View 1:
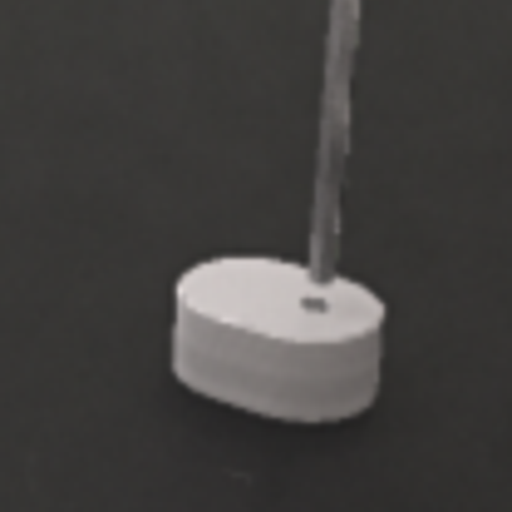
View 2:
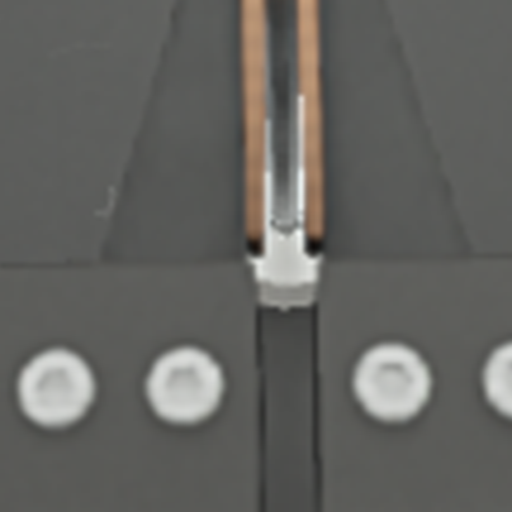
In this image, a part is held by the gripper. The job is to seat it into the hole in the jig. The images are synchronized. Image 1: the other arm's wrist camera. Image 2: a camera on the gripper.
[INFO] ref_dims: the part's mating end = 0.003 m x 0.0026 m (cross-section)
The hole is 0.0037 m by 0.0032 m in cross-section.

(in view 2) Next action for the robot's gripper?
Roll the part 15 deg clockwise, as seen from its rear end. Then push it straight in.
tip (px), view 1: (320, 280)
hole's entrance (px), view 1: (317, 304)
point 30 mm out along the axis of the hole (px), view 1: (340, 38)
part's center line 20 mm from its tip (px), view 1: (336, 104)
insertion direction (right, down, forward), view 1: [-0.02, 0.93, 0.37]
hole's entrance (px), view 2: (286, 221)
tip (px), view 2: (284, 214)
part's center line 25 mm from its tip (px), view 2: (282, 131)
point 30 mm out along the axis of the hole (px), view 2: (284, 121)
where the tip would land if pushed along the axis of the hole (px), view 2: (284, 222)
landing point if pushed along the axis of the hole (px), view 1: (318, 305)
